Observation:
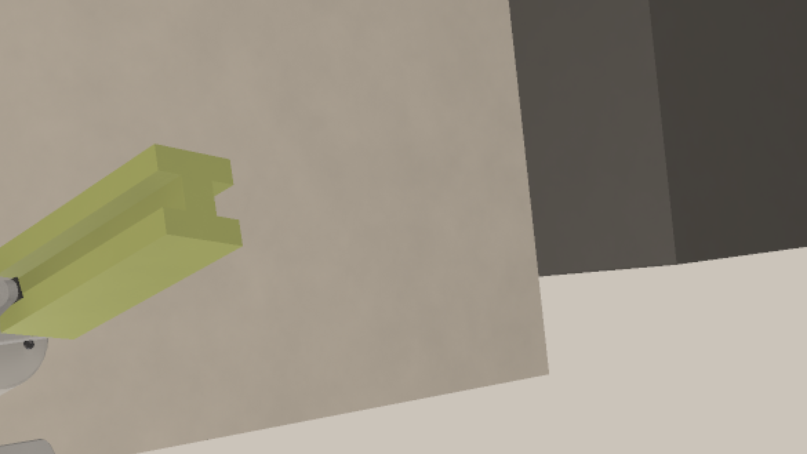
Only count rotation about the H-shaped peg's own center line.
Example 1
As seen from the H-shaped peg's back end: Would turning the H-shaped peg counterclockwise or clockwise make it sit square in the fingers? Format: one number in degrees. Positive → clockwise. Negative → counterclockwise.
11
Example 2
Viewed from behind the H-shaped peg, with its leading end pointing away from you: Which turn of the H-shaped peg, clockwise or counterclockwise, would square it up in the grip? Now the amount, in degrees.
clockwise, 11 deg
